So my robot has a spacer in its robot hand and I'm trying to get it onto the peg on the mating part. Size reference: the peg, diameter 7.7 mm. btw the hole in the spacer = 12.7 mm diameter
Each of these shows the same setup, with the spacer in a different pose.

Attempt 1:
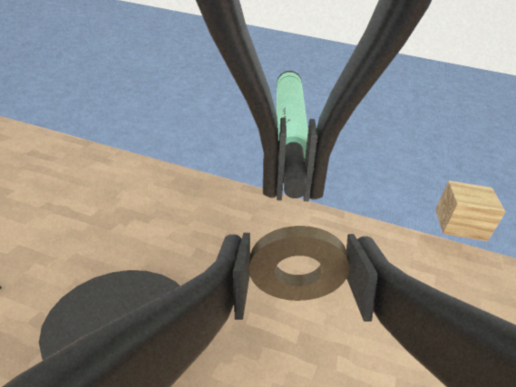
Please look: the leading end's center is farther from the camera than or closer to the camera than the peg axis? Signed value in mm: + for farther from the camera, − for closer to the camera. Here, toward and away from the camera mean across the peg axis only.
+3
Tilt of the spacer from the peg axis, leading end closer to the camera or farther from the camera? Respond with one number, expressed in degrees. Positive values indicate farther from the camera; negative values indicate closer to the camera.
-5.5
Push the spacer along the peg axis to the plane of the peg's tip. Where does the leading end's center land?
[295, 197]
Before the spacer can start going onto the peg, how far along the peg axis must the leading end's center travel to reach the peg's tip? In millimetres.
30 mm

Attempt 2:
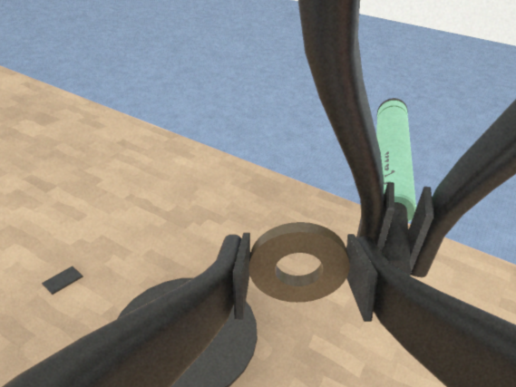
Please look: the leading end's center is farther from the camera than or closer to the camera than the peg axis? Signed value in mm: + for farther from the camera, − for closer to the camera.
-3
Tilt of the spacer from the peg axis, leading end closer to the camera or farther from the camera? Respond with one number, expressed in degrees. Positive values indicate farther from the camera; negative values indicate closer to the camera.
+0.4
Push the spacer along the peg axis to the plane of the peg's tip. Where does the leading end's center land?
[300, 252]
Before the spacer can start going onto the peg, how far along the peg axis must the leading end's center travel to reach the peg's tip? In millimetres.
3 mm

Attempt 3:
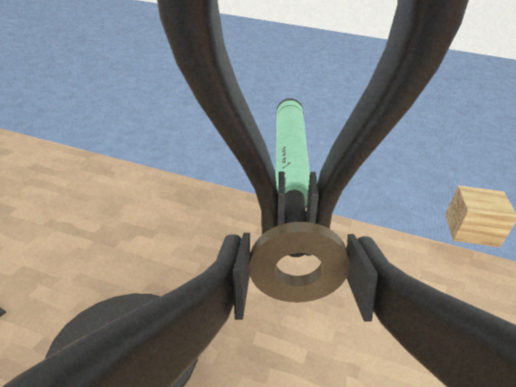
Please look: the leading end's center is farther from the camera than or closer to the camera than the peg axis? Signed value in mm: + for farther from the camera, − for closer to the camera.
-6
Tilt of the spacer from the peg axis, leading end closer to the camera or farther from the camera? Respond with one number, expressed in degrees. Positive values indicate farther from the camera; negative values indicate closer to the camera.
+0.2
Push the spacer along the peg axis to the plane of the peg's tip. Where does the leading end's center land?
[296, 233]
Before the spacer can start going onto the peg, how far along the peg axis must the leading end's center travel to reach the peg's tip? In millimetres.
11 mm

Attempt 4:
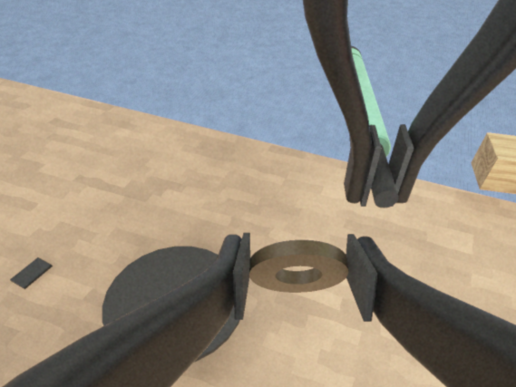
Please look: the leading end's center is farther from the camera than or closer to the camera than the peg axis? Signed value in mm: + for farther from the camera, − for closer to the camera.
-8
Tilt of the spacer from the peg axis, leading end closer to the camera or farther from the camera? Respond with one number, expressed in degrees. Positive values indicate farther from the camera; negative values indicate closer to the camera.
-13.3
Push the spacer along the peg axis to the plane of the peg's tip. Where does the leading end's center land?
[295, 196]
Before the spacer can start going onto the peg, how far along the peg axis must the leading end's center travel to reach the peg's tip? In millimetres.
26 mm
